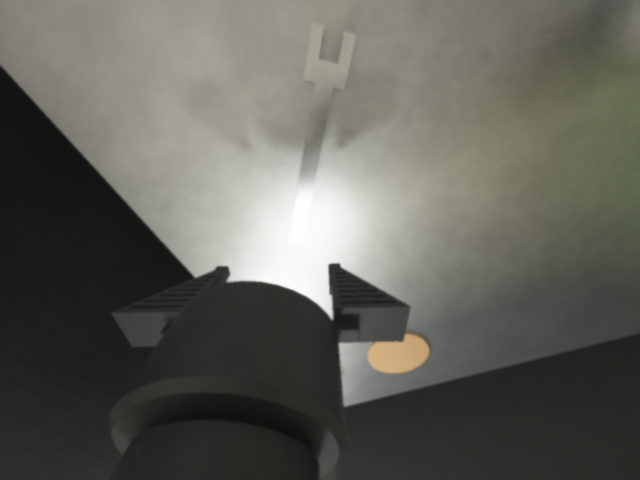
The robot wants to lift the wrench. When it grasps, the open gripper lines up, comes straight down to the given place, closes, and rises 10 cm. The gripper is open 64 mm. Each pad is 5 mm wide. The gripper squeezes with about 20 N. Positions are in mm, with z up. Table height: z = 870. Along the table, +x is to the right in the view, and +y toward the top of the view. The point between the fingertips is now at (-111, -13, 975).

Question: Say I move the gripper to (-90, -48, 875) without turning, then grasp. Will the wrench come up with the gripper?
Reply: No
